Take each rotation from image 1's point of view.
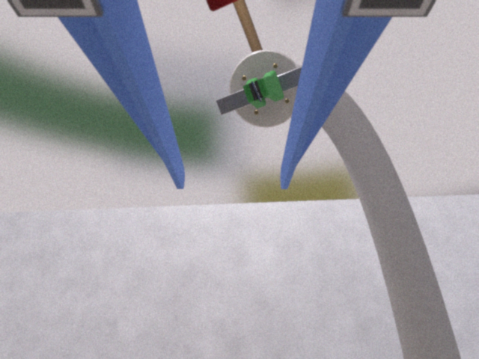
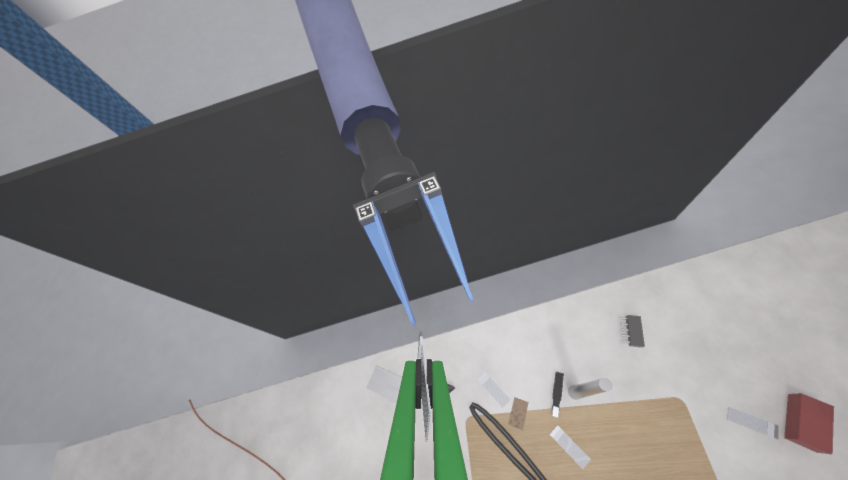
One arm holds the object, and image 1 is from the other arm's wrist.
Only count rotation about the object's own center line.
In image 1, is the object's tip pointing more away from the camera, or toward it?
Toward
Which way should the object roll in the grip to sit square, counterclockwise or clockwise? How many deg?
4 degrees clockwise
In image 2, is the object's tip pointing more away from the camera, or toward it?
Away
